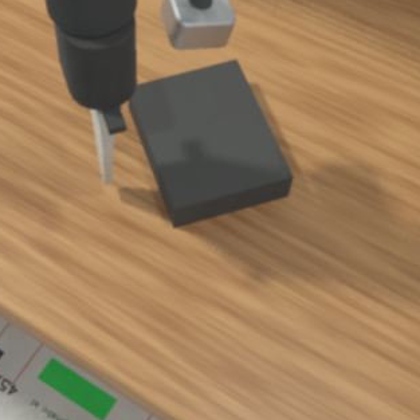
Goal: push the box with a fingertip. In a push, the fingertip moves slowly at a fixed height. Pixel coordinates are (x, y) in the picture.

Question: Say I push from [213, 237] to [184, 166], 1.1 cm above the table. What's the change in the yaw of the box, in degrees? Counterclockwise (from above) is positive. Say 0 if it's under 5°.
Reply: -16
